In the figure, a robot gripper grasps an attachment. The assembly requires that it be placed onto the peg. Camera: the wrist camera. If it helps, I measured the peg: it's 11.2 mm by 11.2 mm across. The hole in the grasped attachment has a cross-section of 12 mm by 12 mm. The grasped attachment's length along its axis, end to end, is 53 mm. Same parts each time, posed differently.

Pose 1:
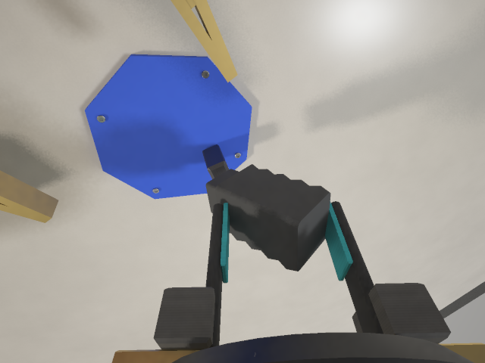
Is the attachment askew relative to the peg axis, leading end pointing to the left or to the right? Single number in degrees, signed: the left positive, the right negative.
34
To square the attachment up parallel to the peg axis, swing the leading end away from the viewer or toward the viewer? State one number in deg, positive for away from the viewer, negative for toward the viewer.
-2
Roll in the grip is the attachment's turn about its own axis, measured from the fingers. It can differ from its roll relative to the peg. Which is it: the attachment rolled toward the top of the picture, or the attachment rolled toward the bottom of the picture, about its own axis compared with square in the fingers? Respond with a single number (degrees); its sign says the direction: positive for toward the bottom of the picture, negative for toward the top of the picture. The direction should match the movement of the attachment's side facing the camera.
7
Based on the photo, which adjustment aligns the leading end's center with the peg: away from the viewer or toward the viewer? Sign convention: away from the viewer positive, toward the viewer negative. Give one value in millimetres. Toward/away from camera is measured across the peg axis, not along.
1
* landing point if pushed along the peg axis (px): (215, 173)
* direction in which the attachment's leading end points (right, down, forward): [-0.74, -0.29, 0.61]

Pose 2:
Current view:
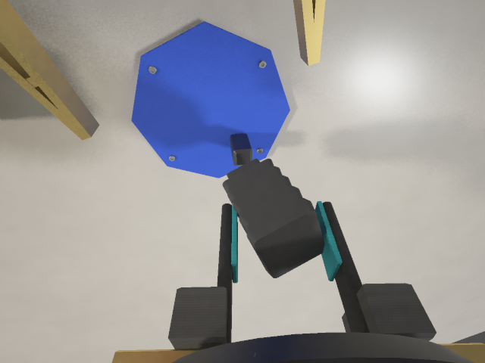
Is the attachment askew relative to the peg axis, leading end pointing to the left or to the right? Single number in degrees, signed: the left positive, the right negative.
11
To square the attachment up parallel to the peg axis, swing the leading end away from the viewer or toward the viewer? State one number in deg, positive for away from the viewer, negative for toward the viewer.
-4
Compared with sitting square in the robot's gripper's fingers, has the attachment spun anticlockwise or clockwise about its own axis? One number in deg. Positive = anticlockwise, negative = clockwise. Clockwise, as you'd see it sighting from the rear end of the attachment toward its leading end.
21
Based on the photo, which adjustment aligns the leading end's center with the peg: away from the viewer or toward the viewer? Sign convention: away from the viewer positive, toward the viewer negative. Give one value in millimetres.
-3
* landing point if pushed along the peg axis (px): (243, 163)
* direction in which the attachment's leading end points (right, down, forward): [-0.30, -0.50, 0.81]

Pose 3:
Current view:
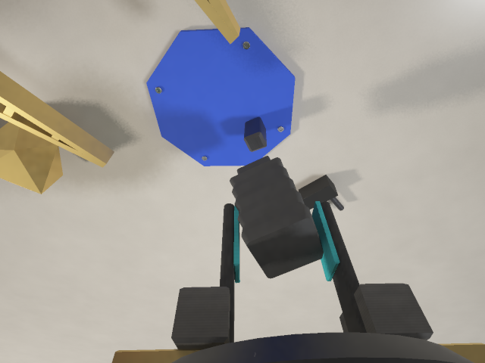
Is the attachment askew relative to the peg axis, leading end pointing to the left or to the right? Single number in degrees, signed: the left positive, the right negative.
12
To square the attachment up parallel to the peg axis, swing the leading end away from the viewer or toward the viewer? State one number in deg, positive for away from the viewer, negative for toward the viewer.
-5
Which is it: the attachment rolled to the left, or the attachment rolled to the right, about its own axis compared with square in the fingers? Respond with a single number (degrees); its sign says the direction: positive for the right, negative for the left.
-22
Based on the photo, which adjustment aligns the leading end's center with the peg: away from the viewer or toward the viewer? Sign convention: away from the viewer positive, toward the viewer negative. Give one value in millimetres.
-7
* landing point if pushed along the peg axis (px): (258, 153)
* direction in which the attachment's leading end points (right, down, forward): [-0.16, -0.56, 0.81]

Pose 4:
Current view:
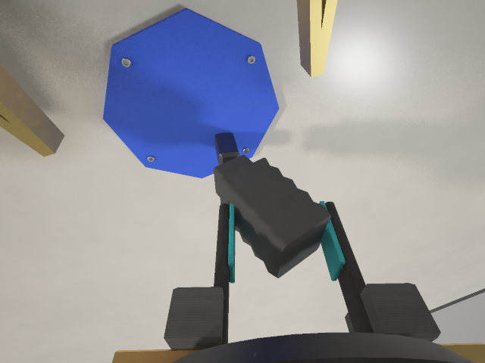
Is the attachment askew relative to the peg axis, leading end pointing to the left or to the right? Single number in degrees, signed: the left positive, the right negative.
23
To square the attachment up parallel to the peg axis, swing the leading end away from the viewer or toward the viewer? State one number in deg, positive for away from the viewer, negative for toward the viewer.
6
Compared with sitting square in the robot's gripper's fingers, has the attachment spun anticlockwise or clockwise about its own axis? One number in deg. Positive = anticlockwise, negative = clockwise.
-1
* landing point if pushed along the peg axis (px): (227, 163)
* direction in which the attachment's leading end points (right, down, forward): [-0.58, -0.57, 0.58]

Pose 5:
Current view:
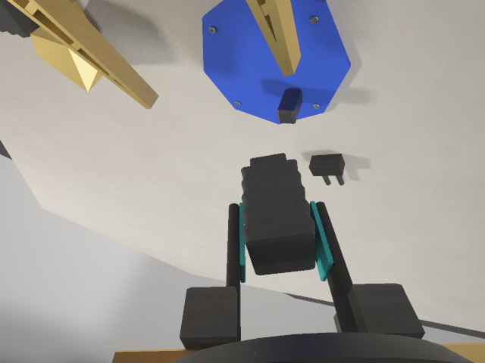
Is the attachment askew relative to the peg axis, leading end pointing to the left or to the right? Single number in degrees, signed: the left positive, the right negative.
17
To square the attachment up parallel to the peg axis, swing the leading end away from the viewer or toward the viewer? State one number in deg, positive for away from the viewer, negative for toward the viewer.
-22
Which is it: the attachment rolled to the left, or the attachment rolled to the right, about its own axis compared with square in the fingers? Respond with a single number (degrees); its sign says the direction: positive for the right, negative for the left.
-11
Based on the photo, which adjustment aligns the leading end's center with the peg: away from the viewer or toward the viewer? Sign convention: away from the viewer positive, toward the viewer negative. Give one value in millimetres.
4
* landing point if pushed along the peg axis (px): (288, 114)
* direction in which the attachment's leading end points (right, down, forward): [-0.01, -0.67, 0.74]

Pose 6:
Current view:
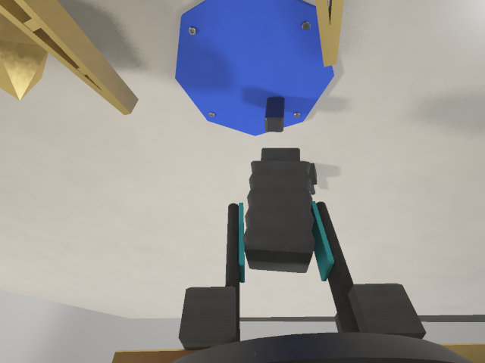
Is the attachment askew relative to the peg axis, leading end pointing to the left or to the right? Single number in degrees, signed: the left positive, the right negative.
1
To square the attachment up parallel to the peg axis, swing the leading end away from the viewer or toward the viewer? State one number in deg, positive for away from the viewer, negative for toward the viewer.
1
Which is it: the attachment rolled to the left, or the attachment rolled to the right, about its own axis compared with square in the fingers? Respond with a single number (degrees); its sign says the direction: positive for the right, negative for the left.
-6
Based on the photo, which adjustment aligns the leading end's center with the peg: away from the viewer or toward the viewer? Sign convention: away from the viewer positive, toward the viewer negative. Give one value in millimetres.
4
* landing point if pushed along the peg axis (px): (282, 122)
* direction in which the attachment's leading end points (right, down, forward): [0.10, -0.82, 0.56]

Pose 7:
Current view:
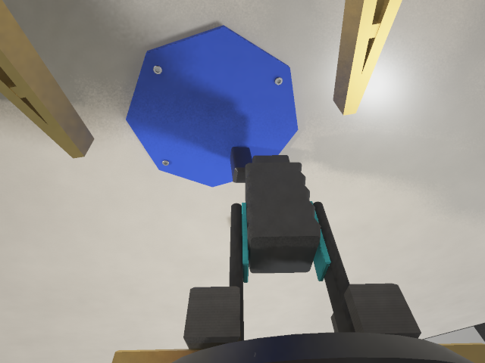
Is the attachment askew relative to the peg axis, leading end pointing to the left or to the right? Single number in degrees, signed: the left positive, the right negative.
-6
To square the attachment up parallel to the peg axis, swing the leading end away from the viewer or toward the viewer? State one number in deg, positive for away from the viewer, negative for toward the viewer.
-2
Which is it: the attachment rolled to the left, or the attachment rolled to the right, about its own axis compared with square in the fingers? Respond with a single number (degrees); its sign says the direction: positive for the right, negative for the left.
0
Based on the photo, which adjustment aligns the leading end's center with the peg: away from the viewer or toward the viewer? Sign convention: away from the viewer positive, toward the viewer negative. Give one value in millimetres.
3
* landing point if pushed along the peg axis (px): (269, 167)
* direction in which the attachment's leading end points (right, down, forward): [-0.01, -0.67, 0.74]

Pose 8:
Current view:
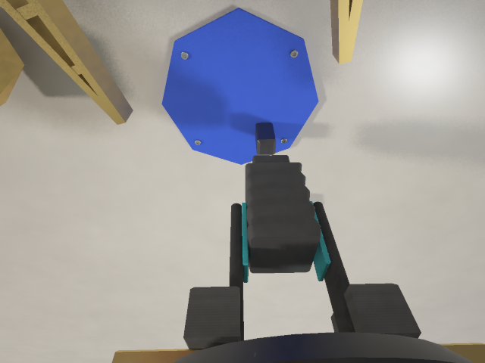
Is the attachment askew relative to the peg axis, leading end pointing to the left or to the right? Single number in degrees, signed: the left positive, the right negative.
0
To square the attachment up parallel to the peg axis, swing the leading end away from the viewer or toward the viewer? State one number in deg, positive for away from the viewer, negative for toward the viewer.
0
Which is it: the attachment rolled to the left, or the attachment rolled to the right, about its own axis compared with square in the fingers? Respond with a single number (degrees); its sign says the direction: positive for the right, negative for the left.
0
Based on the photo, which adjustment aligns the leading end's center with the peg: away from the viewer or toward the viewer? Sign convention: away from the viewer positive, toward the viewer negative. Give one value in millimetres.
0
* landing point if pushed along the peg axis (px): (266, 149)
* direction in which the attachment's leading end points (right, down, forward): [-0.01, -0.67, 0.74]
